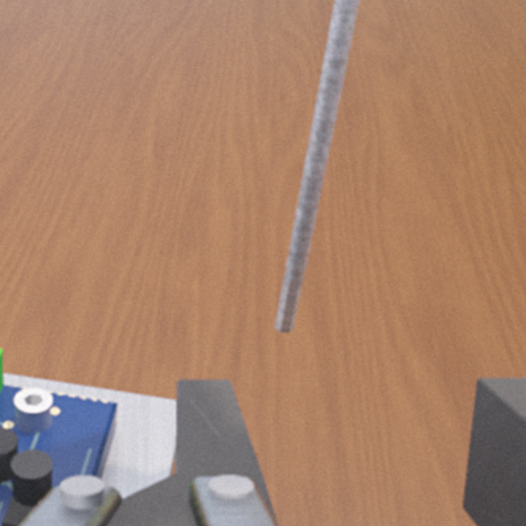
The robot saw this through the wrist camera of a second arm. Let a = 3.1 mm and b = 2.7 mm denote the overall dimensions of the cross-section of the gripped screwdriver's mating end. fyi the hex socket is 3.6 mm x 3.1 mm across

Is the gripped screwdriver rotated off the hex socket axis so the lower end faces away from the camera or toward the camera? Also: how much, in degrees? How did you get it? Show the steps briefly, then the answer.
If it were straight, the gripped screwdriver would be seen about 56° from end-on
It's seen about 56° from end-on
Its top leans 56 - 56 = 0°
So: 0°

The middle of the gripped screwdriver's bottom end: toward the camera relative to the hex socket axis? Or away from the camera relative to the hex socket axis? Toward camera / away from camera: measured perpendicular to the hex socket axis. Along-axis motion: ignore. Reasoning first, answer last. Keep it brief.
Lower end at [284, 328], hex socket at [33, 399]
Gap along the axis ≈ 11.9 mm
Pushed straight in, it lands at [273, 385]
Its miss has a component of 37.0 px away from the camera
Scale that way ≈ 3.73 px/mm
Offset = 37.0 / 3.73 = 9.9 mm
So: Away

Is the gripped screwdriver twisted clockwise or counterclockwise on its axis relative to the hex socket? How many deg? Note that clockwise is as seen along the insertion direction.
Unclear from this view: somewhere between 19° clockwise and 11° counterclockwise. I'd look again from closer, or from another side.
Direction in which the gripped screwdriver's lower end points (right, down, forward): [-0.04, 0.80, 0.60]
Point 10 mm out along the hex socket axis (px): [32, 351]
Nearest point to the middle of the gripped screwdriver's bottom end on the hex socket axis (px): [32, 342]
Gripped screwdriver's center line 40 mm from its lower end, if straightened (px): [329, 91]
